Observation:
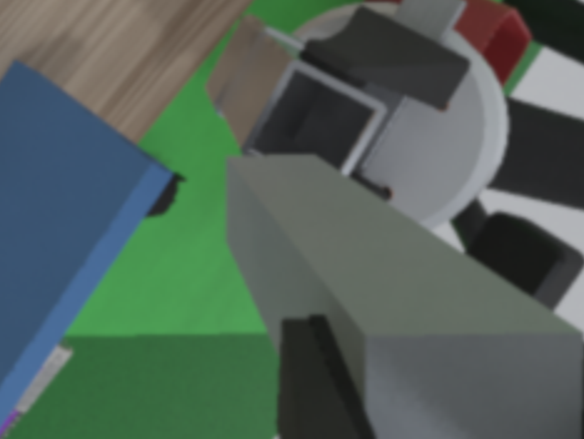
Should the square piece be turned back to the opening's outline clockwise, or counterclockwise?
clockwise
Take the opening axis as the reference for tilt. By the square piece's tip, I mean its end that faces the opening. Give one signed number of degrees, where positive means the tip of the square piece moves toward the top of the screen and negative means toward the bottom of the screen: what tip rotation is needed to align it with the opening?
9.3
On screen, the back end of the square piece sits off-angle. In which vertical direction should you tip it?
Down
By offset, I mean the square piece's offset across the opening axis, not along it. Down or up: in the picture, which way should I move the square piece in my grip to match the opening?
up
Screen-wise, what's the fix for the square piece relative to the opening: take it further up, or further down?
Take it further up on the screen.
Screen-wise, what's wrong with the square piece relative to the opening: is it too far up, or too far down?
It's too far down on the screen.
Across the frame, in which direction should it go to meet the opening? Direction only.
right
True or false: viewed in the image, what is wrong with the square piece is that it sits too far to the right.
False
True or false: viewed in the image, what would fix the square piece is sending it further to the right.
True
